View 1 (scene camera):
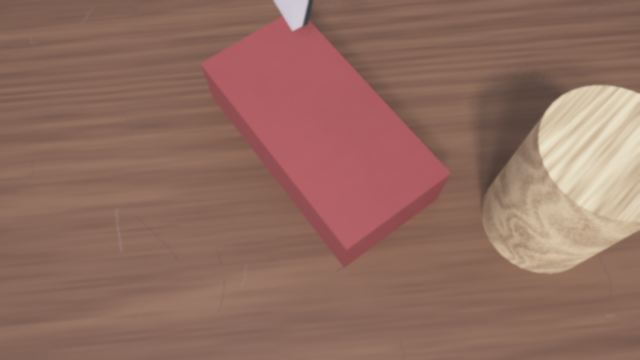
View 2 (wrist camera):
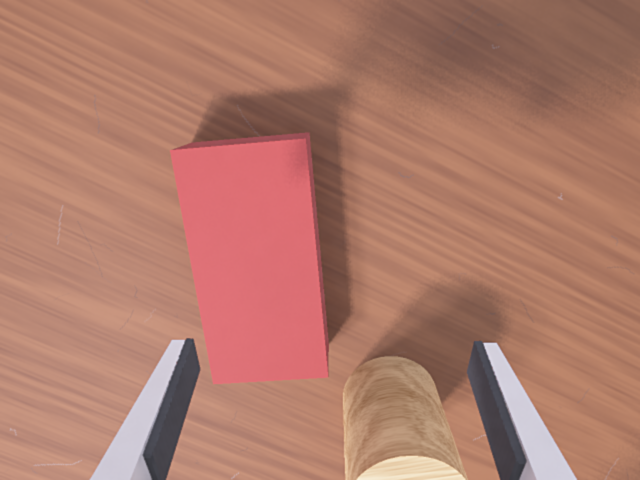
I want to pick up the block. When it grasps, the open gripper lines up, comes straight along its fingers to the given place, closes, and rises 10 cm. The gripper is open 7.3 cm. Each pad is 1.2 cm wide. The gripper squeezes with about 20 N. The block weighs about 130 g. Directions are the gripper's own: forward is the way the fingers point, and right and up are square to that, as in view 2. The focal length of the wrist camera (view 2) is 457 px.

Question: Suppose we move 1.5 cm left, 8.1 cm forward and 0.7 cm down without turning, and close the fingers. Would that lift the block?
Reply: No.

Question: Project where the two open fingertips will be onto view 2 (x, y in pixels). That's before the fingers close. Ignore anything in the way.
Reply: (212, 222) and (382, 222)

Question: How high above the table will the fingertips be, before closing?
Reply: 1.1 cm

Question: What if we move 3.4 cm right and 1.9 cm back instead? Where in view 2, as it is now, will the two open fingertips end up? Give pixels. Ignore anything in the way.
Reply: (322, 414) and (639, 418)

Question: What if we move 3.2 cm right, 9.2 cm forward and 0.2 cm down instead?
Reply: (323, 199) and (491, 199)
